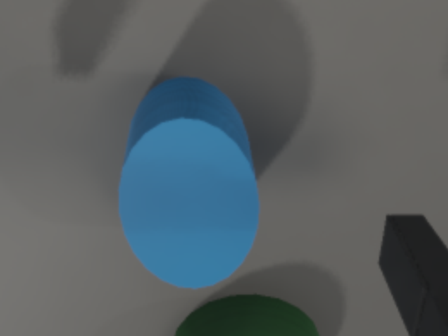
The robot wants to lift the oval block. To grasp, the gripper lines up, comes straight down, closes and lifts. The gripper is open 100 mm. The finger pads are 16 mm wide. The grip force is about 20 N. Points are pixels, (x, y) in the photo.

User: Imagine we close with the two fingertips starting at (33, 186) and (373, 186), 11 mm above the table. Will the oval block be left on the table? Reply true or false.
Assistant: false
